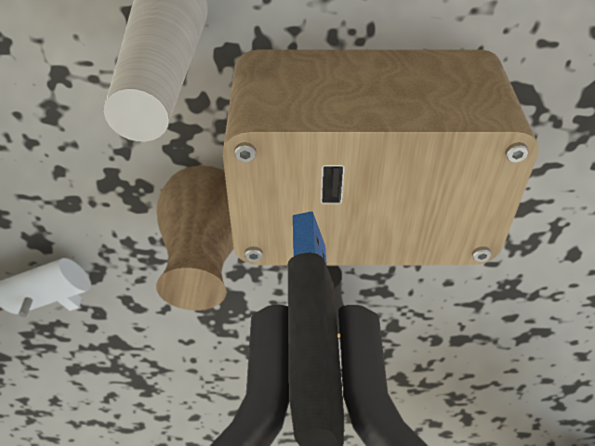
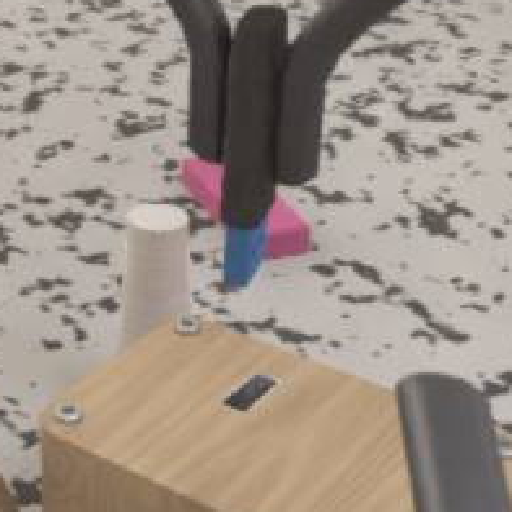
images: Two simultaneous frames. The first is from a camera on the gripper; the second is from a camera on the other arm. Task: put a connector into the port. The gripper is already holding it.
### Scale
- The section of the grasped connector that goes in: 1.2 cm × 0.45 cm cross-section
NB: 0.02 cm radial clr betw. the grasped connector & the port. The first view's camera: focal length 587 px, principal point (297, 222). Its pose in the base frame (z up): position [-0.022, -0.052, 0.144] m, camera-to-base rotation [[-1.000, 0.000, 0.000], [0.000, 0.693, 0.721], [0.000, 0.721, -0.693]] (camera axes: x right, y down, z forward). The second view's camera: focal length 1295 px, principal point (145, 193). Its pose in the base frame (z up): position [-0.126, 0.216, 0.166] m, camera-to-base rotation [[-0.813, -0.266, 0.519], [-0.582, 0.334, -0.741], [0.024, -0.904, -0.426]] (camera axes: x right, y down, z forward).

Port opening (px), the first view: (332, 185)
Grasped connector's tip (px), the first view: (309, 230)
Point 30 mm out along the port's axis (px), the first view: (338, 280)
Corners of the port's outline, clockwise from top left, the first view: (323, 166), (343, 166), (340, 202), (321, 202)
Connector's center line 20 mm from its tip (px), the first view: (312, 306)
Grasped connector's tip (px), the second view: (243, 271)
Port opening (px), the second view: (250, 392)
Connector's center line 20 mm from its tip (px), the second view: (250, 169)
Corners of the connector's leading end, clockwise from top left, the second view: (240, 253), (264, 258), (246, 289), (221, 284)
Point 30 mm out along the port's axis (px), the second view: (260, 243)
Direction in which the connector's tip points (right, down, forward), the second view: [-0.03, 0.89, 0.45]
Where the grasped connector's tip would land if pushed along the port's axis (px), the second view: (237, 368)
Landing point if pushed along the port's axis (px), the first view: (308, 169)

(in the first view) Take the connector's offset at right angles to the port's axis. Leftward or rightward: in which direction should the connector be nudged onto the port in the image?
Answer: Rightward

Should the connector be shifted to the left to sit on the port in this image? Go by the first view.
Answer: No

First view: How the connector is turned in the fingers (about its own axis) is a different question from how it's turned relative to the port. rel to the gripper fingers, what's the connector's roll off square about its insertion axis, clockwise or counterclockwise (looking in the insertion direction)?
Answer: counterclockwise

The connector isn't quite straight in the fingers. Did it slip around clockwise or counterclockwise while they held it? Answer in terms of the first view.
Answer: It slipped around counterclockwise, 15 degrees.

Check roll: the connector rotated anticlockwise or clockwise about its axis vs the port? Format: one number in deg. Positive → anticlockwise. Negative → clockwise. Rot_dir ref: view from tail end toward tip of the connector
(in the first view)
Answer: 15

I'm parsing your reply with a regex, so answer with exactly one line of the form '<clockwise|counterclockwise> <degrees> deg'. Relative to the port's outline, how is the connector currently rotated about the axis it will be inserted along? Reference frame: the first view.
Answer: counterclockwise 15 deg

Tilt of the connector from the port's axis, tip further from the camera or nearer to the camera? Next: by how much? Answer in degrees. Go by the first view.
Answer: 1° nearer

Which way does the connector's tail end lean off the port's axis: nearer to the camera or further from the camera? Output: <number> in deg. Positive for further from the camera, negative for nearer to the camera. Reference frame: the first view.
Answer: 1

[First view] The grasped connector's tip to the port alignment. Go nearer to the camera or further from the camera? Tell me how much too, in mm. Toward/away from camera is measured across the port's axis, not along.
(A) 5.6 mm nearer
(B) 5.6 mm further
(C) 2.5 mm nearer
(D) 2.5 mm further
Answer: B

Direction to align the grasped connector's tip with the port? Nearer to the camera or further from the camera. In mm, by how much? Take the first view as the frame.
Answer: 5.6 mm further

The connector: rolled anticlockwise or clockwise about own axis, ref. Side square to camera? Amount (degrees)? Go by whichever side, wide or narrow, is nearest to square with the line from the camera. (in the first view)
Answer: 13° anticlockwise

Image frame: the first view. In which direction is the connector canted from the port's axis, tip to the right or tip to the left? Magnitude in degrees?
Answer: 1° left

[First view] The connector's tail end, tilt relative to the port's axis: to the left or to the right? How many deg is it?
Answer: 1° right

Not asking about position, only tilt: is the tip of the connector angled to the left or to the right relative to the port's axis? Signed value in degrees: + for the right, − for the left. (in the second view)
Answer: -1
